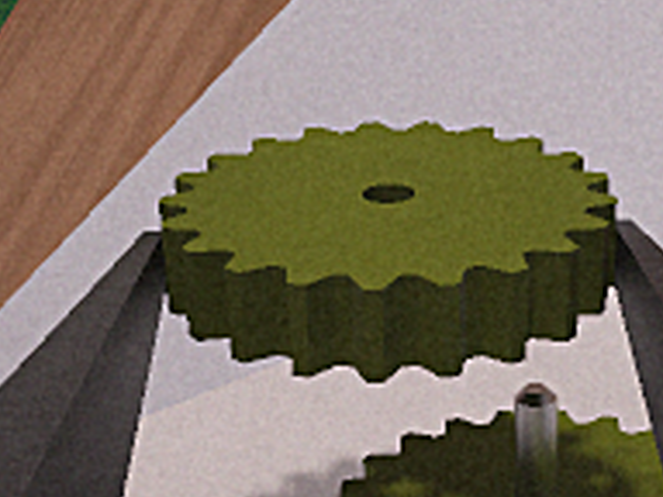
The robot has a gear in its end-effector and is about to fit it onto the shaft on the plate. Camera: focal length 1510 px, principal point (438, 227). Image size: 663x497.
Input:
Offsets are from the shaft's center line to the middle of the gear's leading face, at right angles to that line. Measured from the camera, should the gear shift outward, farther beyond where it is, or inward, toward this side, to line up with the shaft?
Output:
Outward
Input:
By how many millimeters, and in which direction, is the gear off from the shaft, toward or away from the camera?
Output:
4 mm toward the camera
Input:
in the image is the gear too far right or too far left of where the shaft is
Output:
too far left
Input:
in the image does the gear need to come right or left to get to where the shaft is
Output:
right
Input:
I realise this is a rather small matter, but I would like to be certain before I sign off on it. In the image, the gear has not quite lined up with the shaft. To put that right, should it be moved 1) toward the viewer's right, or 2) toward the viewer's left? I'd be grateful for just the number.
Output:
1
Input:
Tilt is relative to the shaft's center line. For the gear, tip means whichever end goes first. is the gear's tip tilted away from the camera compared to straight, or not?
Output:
yes
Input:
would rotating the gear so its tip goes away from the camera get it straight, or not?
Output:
no
